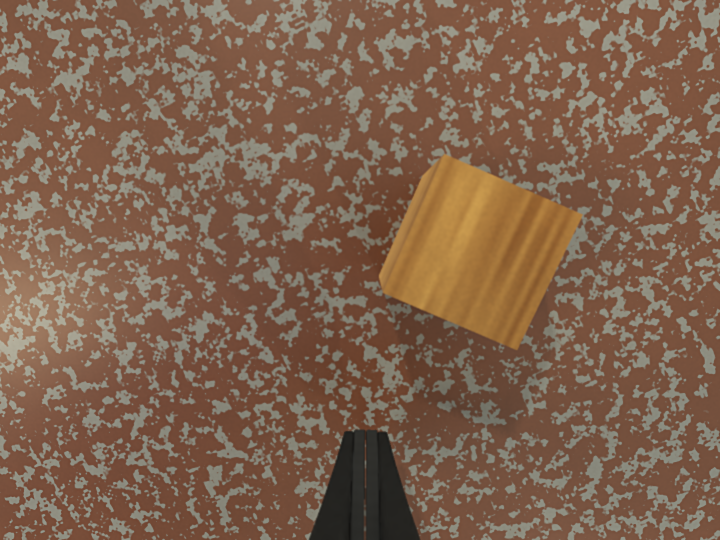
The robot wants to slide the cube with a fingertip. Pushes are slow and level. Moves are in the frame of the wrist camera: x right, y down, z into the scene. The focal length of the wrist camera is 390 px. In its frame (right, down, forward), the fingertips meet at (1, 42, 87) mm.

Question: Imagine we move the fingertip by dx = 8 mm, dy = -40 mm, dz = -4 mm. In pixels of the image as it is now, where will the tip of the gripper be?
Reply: (402, 276)

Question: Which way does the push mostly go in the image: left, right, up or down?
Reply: up

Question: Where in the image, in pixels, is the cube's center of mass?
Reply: (463, 250)

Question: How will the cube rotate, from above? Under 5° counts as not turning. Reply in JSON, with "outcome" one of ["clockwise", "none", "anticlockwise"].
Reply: {"outcome": "clockwise"}

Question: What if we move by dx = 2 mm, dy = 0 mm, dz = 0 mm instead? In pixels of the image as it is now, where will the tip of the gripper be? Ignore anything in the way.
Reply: (373, 457)

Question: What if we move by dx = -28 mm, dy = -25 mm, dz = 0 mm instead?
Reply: (238, 345)
